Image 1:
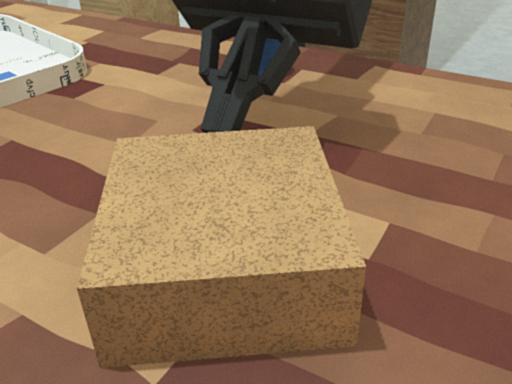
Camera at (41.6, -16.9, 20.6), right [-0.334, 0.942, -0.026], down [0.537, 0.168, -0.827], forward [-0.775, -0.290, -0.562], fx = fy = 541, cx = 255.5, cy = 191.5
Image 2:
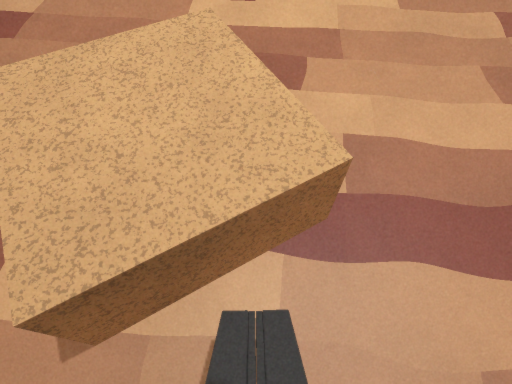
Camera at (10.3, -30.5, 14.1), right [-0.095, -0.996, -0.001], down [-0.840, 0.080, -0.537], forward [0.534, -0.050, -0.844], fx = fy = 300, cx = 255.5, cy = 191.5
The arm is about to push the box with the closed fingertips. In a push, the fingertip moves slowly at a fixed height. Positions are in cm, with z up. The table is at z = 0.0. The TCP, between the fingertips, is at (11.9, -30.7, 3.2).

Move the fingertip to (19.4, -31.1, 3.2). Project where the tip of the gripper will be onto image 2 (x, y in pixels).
(250, 153)

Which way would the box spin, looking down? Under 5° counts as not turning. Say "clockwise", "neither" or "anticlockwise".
anticlockwise

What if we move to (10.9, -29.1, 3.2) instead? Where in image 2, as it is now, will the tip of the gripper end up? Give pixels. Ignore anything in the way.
(208, 366)

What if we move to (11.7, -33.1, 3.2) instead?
(327, 324)
